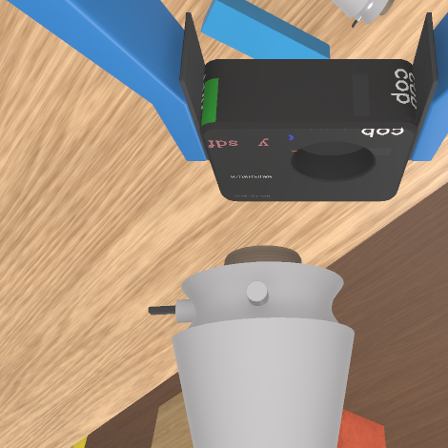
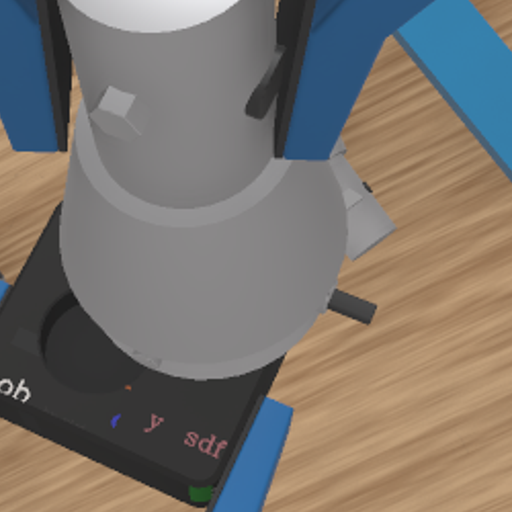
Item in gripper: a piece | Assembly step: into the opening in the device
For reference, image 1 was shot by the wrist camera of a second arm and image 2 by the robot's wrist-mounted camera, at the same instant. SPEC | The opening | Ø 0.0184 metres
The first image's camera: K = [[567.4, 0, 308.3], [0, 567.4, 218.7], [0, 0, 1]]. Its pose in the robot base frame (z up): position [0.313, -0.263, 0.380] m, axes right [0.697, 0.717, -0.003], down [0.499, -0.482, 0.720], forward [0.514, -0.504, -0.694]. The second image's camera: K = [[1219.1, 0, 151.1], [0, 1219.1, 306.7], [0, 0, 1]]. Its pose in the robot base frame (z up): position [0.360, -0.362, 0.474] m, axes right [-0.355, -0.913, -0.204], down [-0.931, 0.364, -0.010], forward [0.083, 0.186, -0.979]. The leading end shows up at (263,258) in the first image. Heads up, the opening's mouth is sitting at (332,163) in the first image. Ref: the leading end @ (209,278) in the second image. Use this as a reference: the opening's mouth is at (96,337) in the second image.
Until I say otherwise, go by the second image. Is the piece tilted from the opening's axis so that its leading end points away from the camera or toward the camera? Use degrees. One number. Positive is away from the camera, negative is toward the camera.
-0.7

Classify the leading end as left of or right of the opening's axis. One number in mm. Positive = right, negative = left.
18.2

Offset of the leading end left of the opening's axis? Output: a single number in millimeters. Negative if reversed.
-18.2

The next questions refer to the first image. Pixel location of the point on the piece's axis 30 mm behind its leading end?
(265,397)

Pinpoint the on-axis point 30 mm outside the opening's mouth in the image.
(334,296)

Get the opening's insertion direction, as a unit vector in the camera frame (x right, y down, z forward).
[0.00, -0.93, 0.37]

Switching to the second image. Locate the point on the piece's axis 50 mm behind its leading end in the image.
(183,101)

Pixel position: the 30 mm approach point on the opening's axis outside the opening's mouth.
(77,264)

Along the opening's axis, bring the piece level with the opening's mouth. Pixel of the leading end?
(210,322)

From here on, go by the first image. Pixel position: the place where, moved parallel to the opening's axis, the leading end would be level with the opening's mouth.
(265,182)

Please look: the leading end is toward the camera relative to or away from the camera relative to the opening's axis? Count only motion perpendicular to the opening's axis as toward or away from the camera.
Away
